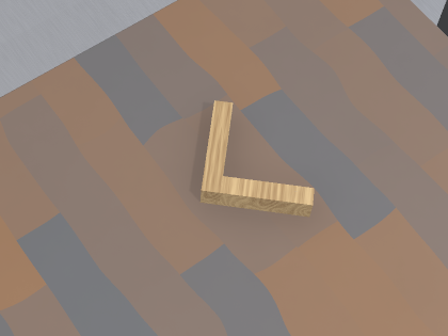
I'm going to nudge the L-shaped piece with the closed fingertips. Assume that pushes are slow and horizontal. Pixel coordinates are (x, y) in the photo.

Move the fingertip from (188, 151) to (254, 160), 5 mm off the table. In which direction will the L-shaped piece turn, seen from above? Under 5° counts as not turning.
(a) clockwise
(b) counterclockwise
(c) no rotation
a
